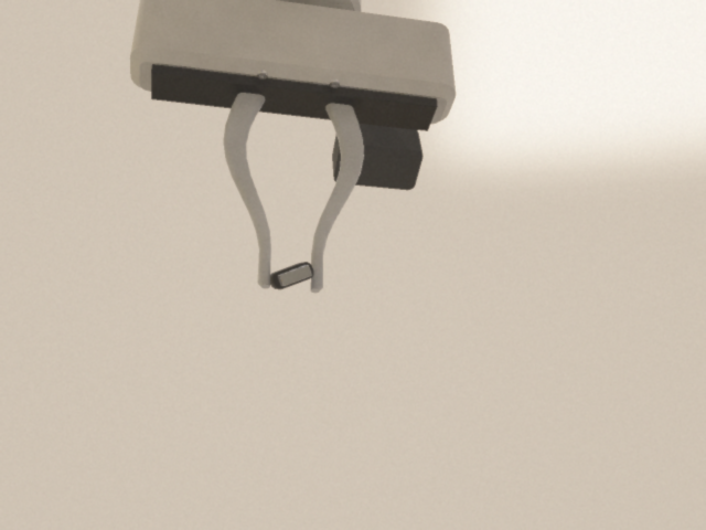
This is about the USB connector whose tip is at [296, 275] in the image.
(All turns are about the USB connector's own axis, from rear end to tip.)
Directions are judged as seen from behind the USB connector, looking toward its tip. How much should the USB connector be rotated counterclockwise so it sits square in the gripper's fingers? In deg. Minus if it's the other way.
+25.4

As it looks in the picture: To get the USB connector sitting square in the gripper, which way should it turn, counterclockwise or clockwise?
Clockwise

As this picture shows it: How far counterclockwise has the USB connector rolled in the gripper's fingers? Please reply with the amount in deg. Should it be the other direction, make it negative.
+25.4

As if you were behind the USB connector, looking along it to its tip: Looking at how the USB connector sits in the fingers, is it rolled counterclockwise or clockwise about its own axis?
Clockwise
